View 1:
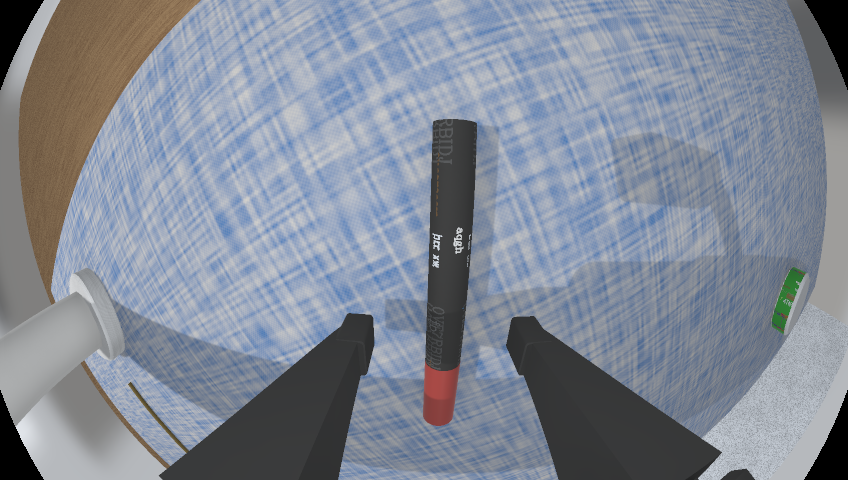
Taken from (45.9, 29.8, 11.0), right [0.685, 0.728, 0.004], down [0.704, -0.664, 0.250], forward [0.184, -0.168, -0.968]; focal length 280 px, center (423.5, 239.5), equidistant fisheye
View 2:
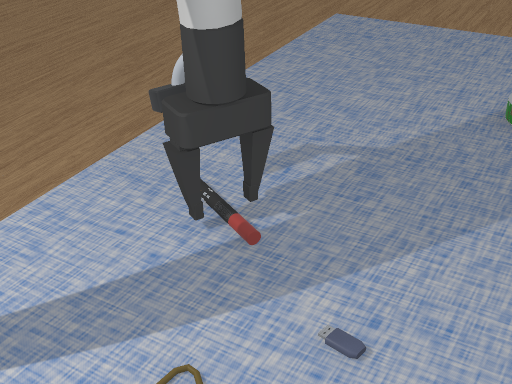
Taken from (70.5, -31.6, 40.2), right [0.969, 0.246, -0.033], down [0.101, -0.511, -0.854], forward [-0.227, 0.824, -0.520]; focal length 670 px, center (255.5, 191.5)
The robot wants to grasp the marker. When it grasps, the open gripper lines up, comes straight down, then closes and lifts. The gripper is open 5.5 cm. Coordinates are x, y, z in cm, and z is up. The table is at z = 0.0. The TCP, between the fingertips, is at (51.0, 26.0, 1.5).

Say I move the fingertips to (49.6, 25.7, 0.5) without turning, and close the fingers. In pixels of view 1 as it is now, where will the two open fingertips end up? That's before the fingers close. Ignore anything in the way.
(350, 301) and (478, 305)

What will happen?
It's held firmly, and lifts cleanly.

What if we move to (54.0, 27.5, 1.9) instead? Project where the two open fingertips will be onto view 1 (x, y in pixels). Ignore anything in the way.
(452, 358) and (571, 351)

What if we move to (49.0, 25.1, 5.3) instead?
(286, 370) and (477, 384)

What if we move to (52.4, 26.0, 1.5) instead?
(399, 351) and (525, 350)
